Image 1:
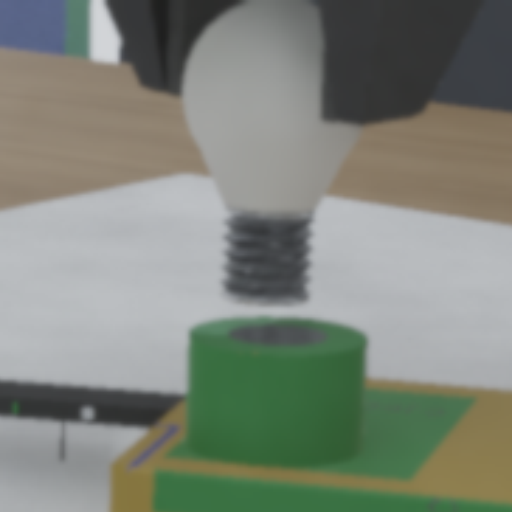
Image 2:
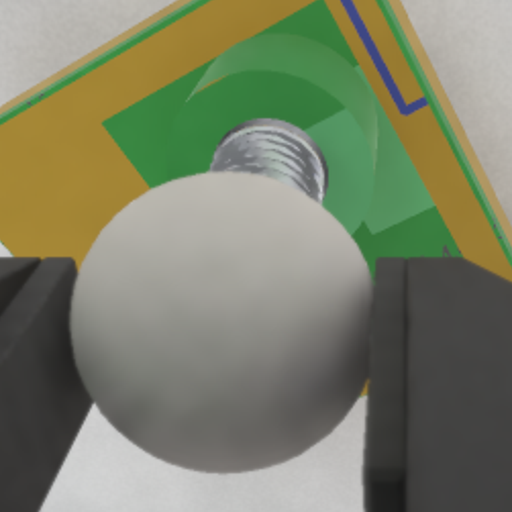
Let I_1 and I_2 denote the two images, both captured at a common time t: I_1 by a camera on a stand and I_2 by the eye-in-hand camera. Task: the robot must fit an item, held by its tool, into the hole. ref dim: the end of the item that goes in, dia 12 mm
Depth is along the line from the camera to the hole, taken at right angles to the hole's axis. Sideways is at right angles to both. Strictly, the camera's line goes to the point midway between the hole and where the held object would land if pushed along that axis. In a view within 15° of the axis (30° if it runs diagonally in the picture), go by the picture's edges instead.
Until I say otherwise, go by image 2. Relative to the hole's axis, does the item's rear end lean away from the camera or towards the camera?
Away
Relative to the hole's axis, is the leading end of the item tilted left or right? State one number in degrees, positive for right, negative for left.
-2
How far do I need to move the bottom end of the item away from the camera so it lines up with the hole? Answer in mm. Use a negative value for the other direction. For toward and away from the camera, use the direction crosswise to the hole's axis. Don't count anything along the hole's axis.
+2
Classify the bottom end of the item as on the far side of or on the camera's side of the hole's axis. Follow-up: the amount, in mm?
2 mm to the camera's side
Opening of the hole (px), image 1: x=278, y=335
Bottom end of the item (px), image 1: x=264, y=299
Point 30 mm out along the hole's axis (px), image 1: x=287, y=101
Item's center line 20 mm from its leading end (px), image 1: x=273, y=142
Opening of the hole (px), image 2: x=270, y=175
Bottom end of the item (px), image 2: x=269, y=175
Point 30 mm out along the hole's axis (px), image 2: x=219, y=324
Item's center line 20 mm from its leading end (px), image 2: x=242, y=280
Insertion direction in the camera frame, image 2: [0.00, -0.57, 0.82]
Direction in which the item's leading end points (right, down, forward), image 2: [-0.02, -0.61, 0.79]
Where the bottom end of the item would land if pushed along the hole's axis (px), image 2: x=275, y=157
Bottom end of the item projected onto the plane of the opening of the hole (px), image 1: x=263, y=336
